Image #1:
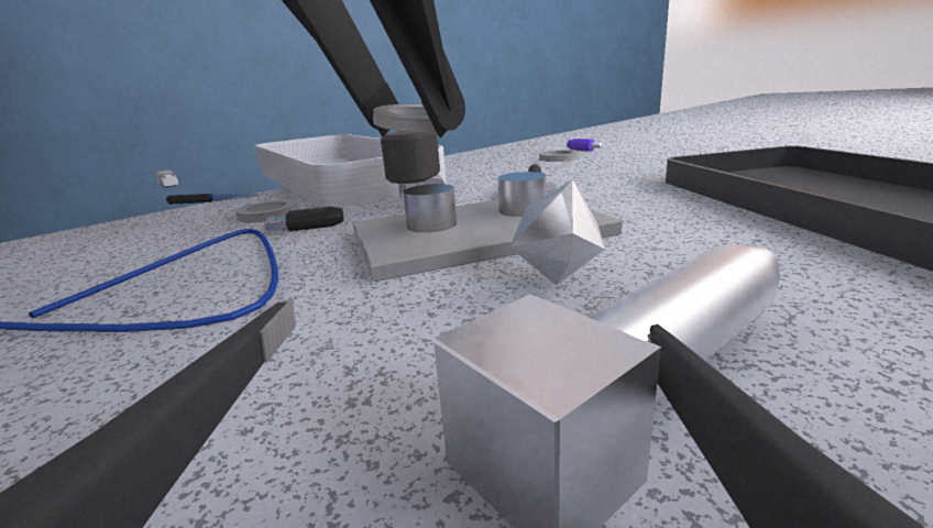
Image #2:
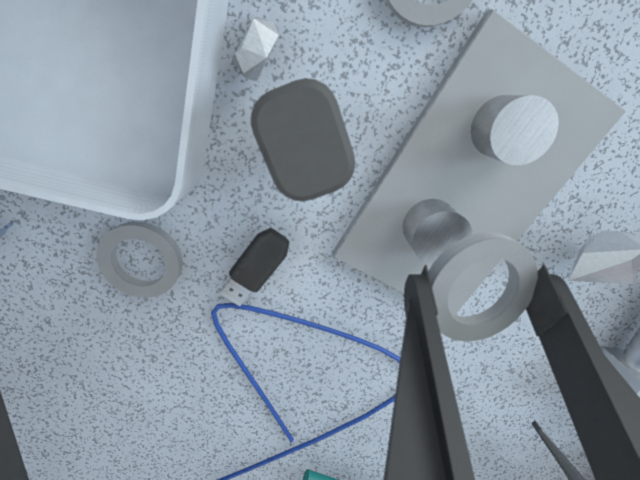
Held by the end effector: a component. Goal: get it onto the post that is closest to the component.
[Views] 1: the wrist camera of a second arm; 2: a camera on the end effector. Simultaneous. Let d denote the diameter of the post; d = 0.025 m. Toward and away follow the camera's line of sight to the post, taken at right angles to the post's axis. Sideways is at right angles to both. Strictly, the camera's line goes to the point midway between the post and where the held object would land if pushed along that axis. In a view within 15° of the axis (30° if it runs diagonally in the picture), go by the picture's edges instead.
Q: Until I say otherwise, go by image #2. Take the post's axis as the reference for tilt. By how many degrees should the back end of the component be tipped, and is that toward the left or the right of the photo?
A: 7°, toward the left.

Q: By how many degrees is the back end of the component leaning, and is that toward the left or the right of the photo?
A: 7°, toward the right.

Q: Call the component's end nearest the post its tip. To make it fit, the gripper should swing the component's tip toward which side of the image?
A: Right

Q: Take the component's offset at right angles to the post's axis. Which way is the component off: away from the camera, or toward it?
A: away

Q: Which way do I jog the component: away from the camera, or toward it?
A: toward
